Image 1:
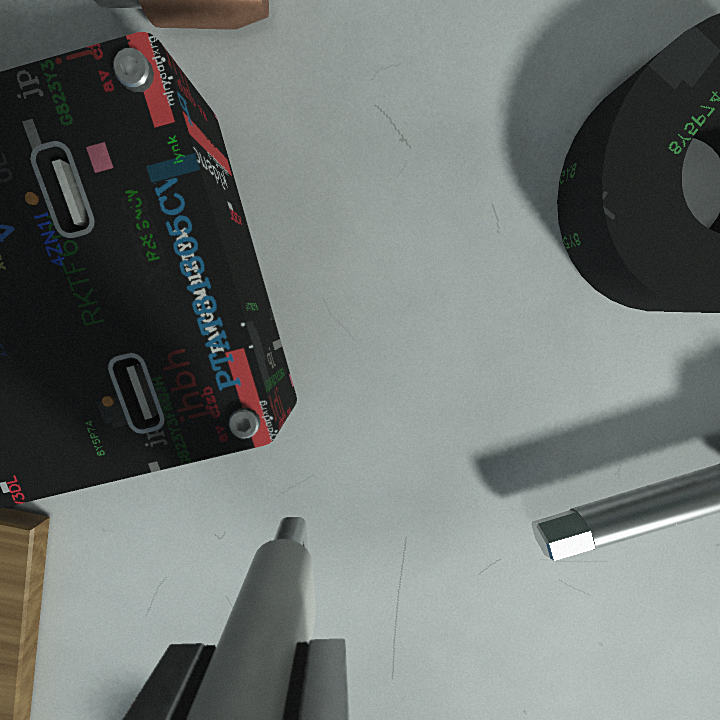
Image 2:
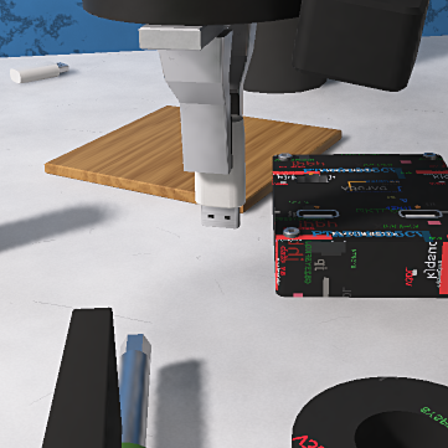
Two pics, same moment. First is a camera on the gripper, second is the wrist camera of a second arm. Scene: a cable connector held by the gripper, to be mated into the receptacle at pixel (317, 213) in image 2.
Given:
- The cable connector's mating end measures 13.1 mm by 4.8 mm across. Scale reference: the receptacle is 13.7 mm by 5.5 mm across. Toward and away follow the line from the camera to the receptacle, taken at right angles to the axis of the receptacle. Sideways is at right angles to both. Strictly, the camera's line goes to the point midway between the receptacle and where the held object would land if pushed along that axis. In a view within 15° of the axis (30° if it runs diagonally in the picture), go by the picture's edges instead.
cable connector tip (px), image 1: (295, 548)
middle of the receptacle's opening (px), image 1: (136, 394)
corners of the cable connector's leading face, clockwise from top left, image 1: (279, 516), (305, 515), (310, 579), (284, 580)
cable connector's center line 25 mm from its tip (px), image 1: (255, 701)
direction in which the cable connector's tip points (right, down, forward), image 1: [0.00, -0.16, 0.99]
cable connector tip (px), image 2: (221, 224)
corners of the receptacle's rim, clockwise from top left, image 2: (298, 210), (336, 210), (337, 216), (299, 216)
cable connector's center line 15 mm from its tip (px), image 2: (220, 184)
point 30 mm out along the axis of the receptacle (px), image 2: (319, 135)
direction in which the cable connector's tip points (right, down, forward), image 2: [0.03, 0.94, 0.34]
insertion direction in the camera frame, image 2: [0.03, 0.94, 0.34]
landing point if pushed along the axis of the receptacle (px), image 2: (221, 239)
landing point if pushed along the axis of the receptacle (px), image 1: (300, 529)

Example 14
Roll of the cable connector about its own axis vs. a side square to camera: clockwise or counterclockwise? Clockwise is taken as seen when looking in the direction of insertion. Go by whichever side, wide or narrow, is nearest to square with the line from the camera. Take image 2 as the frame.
clockwise

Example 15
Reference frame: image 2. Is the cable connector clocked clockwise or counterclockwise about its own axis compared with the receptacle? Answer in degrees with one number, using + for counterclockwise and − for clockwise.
-12

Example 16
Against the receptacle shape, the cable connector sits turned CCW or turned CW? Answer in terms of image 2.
CW

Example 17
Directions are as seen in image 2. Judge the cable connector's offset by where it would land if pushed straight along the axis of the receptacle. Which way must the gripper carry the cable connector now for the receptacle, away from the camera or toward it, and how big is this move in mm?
Away from the camera, 22.8 mm.

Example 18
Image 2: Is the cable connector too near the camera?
Yes
